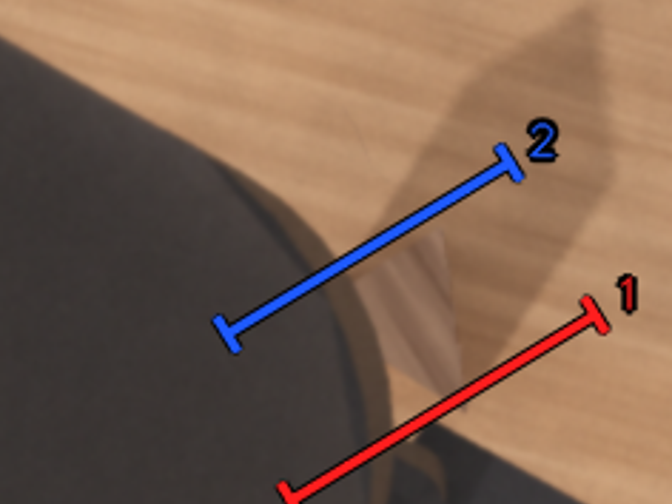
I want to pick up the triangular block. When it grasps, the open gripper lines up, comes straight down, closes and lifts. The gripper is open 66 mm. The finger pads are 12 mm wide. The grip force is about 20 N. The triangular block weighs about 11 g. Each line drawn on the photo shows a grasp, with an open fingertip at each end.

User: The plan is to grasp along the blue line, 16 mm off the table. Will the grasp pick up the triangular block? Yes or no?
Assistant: Yes
